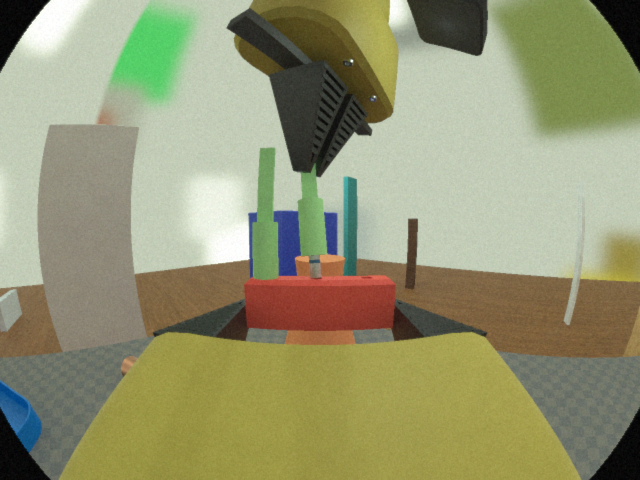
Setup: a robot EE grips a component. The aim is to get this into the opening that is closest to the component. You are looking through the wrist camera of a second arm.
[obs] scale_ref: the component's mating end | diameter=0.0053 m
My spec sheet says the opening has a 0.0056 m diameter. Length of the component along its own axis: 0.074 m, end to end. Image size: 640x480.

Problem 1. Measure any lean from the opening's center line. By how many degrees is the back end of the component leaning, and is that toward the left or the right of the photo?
4°, toward the left.

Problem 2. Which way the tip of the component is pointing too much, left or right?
It points too much to the right.

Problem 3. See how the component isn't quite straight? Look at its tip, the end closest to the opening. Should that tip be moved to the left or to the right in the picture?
Left

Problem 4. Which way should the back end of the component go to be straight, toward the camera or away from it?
Toward the camera, by 7°.

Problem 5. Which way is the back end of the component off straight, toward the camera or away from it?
Away from the camera, by 7°.

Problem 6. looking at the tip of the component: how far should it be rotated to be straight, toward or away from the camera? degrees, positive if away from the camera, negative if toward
+7°
